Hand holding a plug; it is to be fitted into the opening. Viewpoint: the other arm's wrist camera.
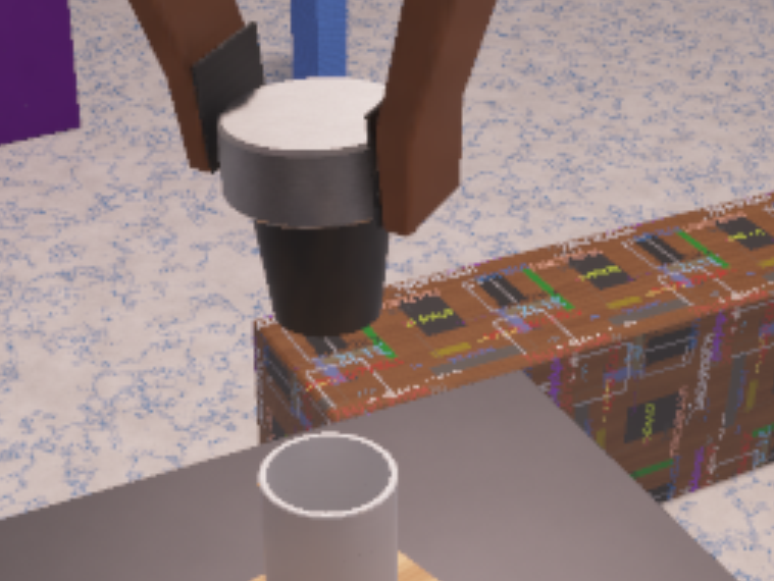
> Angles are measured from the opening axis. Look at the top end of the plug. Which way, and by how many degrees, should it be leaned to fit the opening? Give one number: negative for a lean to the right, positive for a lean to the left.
-2°

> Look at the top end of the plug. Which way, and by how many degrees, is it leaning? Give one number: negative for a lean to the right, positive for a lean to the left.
+2°
